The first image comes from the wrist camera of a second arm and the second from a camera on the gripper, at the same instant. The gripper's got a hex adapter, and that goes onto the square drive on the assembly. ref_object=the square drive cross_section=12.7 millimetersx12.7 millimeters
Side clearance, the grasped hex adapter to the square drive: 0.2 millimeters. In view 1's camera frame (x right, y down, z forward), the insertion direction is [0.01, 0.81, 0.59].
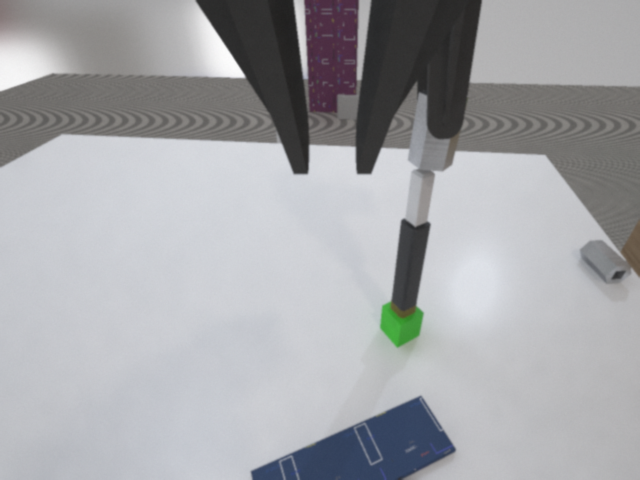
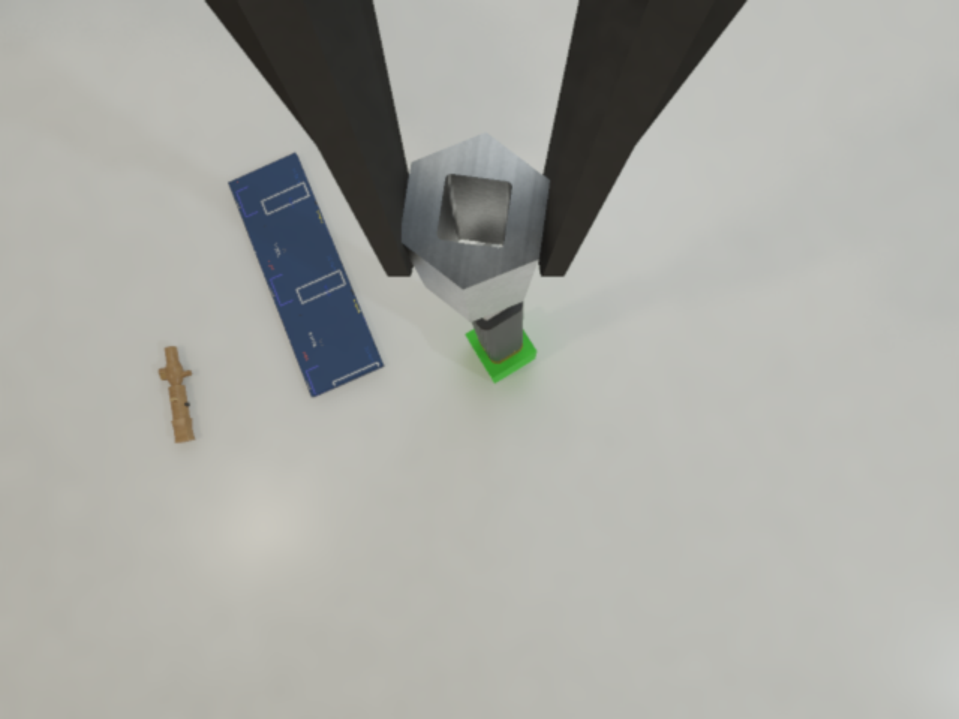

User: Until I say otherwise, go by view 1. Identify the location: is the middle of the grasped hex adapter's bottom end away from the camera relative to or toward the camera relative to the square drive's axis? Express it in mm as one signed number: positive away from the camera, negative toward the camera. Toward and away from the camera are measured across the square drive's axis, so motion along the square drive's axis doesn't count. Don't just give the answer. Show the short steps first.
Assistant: View 1: bottom at (429, 163), square drive at (423, 170)
View 2: bottom at (478, 266), square drive at (484, 261)
Let g be the gap along the axis, d the offset away from view 1's camera, and s the offset to the right in view 1
s ≈ 3.4 mm
In view 1 it looks 5.7 mm out along the axis: 0.89 g + 0.45 d = 5.7
In view 2 it looks -1.7 mm across the axis (right is positive): 0.9 d - 0.44 s = -1.7
Solving: g = 6.5 mm, d = -0.2 mm
Answer: -0.2

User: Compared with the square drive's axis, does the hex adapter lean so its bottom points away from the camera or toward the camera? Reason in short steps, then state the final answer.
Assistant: Bottom at (429, 163)
10 mm back along its center line: (432, 149)
If it were straight, that would be at (431, 149)
The difference has a component of 0.4 px away from the camera
At about 0.59 px/mm, that's 0.4 / 0.59 = 0.7 mm
Its top leans asin(0.7 / 10) = 4° that way, so its bottom points toward the camera
Answer: toward
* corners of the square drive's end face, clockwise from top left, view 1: (413, 169), (424, 166), (434, 171), (422, 175)
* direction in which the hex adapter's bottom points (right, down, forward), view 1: [-0.05, 0.83, 0.55]
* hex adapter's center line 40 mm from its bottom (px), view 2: (475, 221)
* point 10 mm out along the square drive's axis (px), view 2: (481, 250)
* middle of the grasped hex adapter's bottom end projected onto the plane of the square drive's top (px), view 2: (480, 272)
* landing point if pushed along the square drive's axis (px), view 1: (428, 171)
